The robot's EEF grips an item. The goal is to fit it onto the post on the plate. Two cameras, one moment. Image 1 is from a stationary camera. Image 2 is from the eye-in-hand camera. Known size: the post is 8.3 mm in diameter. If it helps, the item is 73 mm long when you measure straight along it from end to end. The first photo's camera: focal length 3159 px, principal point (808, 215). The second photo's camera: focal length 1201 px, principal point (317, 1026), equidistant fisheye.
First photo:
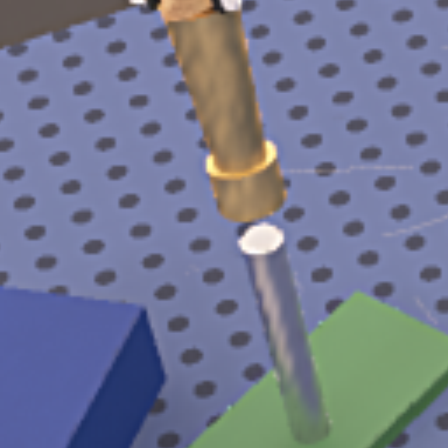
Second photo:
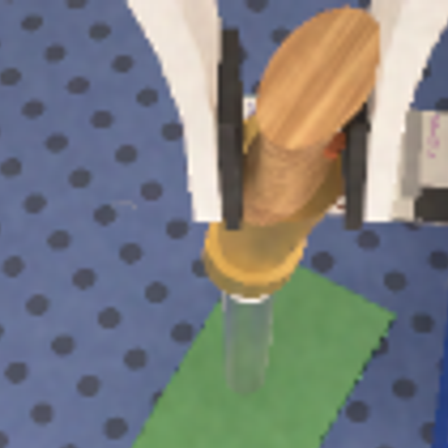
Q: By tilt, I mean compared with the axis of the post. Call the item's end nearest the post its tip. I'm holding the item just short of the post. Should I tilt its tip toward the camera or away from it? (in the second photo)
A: Toward the camera.
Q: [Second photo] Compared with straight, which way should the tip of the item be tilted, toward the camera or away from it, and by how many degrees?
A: Toward the camera, 8°
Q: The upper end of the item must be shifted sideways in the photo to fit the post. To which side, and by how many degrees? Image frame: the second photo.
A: Left, 4°
